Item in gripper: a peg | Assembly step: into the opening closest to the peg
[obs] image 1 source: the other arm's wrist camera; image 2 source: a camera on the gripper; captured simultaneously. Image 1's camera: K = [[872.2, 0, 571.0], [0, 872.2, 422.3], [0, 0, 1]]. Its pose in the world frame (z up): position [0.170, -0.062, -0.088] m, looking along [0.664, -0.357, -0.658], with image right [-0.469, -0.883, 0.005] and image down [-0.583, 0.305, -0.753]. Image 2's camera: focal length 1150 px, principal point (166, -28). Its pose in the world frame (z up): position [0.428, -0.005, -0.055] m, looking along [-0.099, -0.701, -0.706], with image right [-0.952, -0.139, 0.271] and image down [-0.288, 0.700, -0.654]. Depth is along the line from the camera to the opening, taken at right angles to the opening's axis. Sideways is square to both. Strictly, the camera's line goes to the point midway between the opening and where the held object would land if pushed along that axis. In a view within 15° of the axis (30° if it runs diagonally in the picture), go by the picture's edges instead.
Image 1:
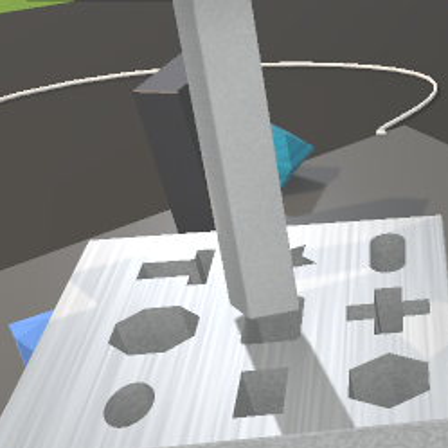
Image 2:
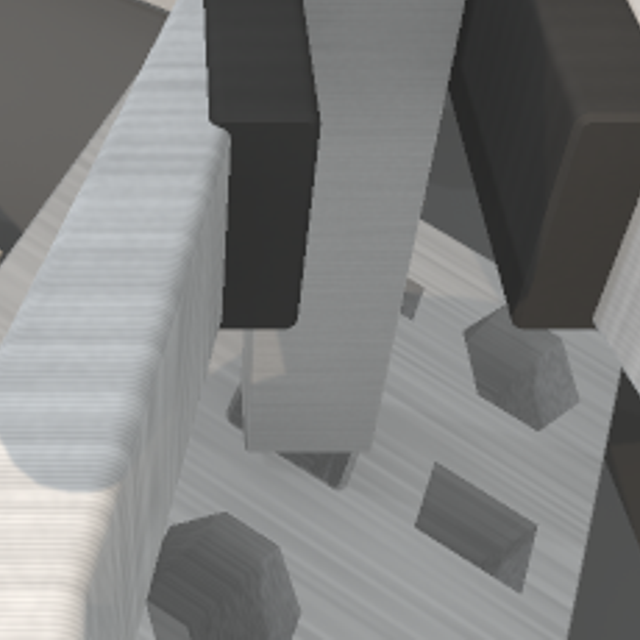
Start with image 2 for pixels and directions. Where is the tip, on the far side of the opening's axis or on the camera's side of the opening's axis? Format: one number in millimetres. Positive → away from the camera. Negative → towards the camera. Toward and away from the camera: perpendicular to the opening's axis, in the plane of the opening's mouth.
-1.4

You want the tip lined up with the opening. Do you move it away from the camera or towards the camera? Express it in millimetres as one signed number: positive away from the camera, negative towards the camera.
1.4

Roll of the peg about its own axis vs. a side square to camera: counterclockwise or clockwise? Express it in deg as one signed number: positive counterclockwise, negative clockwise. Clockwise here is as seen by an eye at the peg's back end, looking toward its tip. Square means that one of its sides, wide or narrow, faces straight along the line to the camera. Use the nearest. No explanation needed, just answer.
12

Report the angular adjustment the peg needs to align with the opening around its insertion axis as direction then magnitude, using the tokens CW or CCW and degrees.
CW 26

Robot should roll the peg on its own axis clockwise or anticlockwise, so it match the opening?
clockwise
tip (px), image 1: (264, 309)
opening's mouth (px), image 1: (273, 319)
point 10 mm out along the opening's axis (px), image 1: (264, 286)
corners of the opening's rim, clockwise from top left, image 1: (251, 302), (301, 297), (296, 338), (243, 342)
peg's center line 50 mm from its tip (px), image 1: (228, 102)
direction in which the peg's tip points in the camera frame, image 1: [0.03, 0.92, 0.39]
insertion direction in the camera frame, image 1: [-0.01, 0.75, 0.66]
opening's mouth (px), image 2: (300, 415)
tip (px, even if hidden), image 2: (303, 414)
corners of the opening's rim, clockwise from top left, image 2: (263, 347), (367, 413), (340, 486), (230, 417)
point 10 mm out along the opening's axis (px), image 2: (324, 388)
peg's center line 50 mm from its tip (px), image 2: (334, 191)
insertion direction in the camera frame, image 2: [-0.27, 0.65, 0.71]
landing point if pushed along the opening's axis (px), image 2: (296, 423)
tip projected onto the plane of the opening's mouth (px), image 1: (267, 319)

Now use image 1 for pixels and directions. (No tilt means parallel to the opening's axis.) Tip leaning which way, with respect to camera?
Toward the camera.

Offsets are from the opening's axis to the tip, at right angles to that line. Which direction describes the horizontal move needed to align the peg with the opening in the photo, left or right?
Right

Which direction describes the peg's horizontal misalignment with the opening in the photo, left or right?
Left
